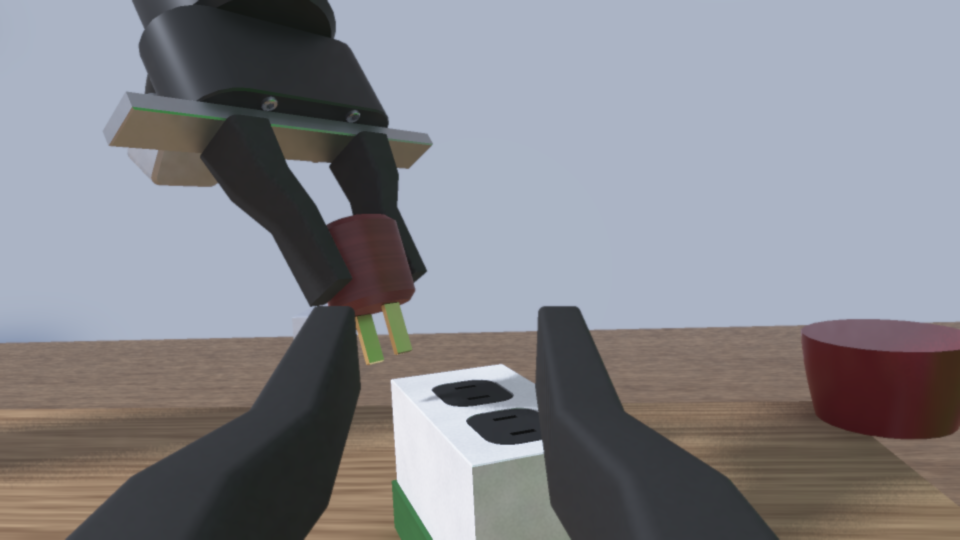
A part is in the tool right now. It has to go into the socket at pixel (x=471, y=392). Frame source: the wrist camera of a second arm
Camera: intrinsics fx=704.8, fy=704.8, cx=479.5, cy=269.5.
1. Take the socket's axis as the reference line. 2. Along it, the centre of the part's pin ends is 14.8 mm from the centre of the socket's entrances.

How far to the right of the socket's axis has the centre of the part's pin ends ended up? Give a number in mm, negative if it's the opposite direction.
-24.8

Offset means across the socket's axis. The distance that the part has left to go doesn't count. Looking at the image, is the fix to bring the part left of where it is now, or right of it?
The fix is to bring it right.

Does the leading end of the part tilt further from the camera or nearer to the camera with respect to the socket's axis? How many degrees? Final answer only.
Nearer, 16°

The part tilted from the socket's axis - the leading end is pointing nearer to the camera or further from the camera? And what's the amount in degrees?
Nearer, 16°

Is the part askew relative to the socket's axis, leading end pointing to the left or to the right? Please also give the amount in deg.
Right, 13°

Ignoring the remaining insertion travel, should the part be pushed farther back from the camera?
Yes.

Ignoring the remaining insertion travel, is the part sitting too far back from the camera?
No.

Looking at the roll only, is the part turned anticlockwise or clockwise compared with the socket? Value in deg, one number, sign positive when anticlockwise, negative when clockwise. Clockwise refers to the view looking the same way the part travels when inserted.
34

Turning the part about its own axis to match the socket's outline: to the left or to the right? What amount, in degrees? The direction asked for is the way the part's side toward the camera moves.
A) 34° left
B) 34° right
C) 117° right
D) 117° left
A
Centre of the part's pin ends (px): [389, 358]
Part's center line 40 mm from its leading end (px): [354, 233]
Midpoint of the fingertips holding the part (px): [371, 287]
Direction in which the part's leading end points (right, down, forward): [0.29, 0.95, -0.14]
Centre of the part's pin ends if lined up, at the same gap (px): [469, 346]
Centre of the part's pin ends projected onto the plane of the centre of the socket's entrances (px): [392, 405]
